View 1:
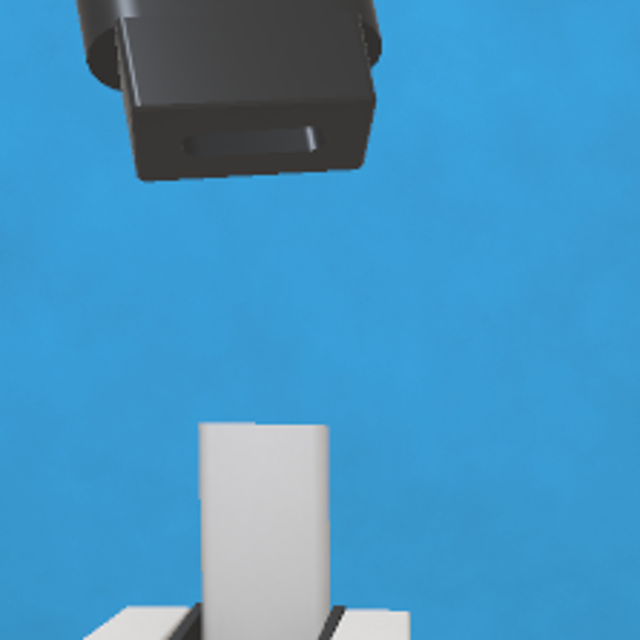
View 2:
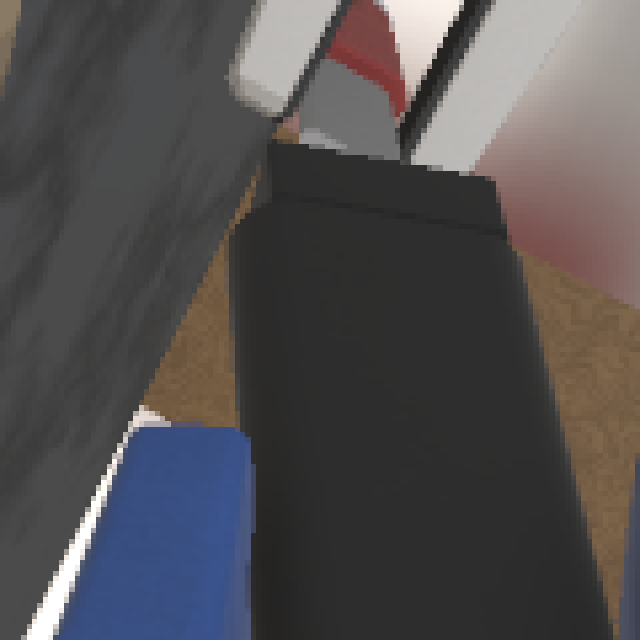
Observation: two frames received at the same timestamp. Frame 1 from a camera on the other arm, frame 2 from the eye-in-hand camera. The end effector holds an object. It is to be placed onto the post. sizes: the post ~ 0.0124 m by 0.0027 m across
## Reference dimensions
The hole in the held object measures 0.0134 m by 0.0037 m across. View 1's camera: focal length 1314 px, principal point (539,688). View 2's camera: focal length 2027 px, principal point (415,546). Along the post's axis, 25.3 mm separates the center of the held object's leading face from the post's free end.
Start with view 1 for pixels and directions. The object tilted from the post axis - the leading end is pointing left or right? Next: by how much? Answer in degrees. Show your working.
Leading end at (255,142)
10 mm back along its center line: (236,42)
If it were straight, that would be at (253,26)
The difference has a component of 18.3 px left
At about 11.25 px/mm, that's 18.3 / 11.25 = 1.6 mm
Its rear end leans asin(1.6 / 10) = 9° that way, so its leading end points right
Answer: right, 9 degrees

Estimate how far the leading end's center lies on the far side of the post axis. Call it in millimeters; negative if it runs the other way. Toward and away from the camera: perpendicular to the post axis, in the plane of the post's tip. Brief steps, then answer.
View 1: leading end at (255,142), post at (263,424)
View 2: leading end at (368,211), post at (352,165)
Let g be the gap along the axis, d the offset away from view 1's camera, and s the offset to the right in view 1
s ≈ -0.4 mm
In view 1 it looks 25.3 mm out along the axis: 1.0 g - 0.05 d = 25.3
In view 2 it looks 4.2 mm out along the axis: 0.22 g + 0.9 d - 0.37 s = 4.2
Solving: g = 25.2 mm, d = -1.7 mm
Answer: -1.7

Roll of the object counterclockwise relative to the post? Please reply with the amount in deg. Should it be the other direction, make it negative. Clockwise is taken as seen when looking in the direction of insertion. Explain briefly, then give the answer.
Across its leading end, its midline runs from (134,148) to (370,136)
Matched to the post, that would run from (140,166) to (370,117)
So it's rolled about 16° counterclockwise
Answer: 16

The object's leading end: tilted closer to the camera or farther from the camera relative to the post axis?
closer

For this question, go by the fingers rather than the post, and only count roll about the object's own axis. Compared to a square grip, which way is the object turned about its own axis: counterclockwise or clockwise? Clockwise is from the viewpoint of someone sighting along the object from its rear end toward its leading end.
clockwise
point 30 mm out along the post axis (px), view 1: (259,93)
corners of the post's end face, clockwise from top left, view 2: (307,125), (410,183), (397,205), (294,148)
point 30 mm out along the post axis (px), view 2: (359,240)
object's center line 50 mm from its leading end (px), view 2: (429,593)
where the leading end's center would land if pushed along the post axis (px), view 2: (361,151)
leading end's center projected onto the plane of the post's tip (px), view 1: (259,423)

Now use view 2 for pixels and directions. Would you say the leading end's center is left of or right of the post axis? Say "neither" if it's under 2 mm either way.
neither

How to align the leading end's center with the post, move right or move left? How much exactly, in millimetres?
left, 0.9 mm

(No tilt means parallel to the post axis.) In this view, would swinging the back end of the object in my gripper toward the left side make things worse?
No
